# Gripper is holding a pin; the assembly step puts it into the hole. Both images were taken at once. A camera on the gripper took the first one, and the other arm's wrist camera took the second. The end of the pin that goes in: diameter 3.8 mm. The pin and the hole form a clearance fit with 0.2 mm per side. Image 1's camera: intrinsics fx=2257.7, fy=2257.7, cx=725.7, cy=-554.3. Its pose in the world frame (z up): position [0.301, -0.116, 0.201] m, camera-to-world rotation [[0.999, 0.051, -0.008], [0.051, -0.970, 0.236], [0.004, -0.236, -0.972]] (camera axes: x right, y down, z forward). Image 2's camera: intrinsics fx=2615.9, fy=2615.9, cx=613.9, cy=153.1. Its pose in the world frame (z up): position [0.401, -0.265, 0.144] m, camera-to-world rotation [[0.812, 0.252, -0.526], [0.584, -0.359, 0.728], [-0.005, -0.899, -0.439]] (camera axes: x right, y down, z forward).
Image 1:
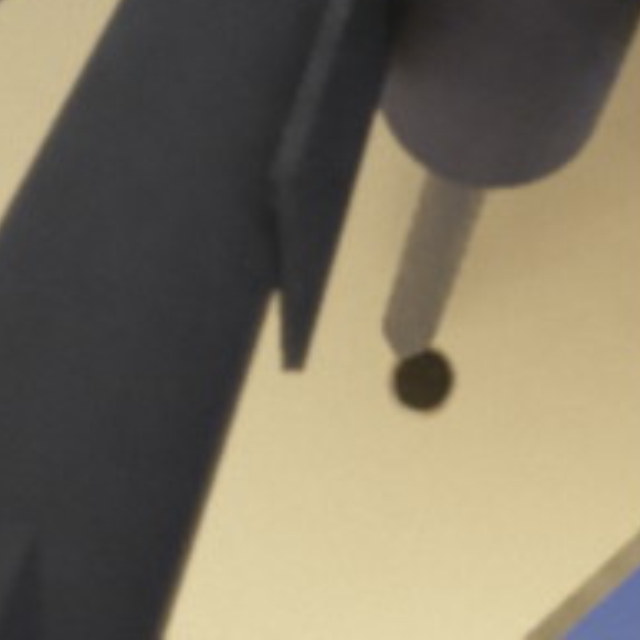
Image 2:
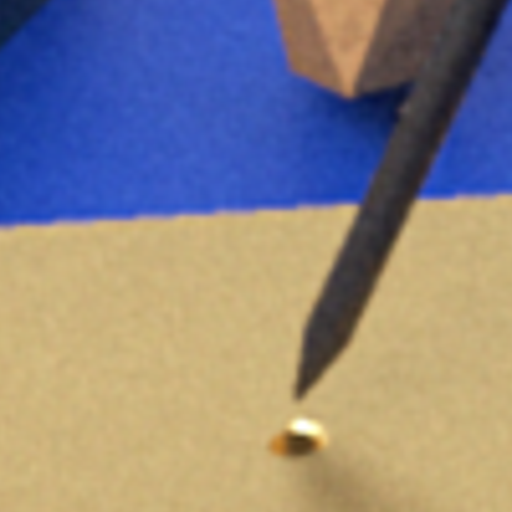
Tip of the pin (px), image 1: [399, 355]
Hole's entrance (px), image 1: [421, 380]
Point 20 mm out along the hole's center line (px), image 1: [379, 437]
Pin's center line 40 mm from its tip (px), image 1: [486, 92]
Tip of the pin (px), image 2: [296, 401]
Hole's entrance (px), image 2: [295, 440]
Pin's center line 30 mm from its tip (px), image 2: [460, 47]
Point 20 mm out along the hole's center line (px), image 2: [278, 205]
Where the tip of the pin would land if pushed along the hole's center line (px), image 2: [297, 424]
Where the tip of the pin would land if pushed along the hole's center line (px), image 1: [403, 351]
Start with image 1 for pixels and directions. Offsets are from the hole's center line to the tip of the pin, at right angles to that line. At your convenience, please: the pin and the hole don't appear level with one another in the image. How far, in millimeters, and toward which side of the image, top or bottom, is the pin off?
Toward the top, 2 mm
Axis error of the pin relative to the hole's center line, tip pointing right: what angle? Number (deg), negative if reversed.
-13
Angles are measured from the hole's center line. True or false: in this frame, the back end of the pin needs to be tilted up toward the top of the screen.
False
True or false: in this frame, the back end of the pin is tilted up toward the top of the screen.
True
